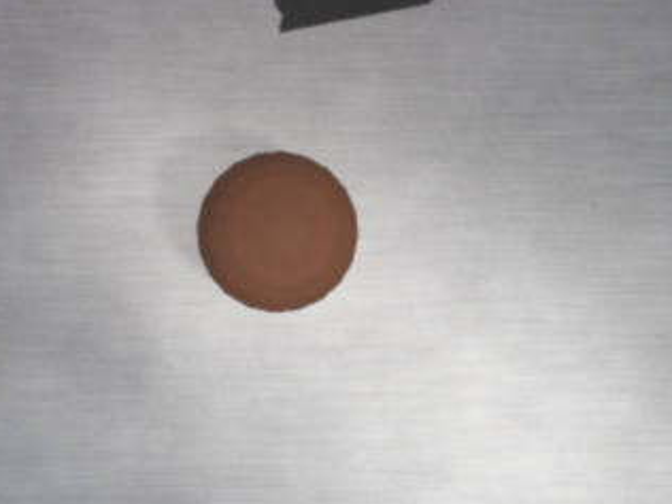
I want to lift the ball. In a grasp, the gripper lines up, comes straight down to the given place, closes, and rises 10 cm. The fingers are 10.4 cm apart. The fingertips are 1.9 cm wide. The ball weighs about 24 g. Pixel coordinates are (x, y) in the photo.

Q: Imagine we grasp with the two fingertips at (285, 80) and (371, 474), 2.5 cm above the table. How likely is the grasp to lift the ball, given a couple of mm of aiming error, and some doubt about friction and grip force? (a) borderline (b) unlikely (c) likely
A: c
